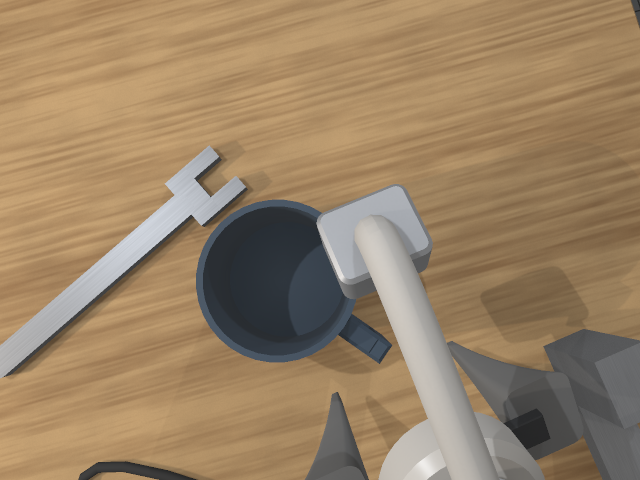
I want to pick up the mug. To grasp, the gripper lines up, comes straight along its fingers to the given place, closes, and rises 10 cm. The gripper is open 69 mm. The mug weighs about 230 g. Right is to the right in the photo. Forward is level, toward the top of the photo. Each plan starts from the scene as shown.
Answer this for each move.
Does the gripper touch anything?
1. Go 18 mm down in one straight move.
No.
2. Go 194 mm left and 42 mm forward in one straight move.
Yes.
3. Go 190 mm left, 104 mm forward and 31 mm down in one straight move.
Yes.
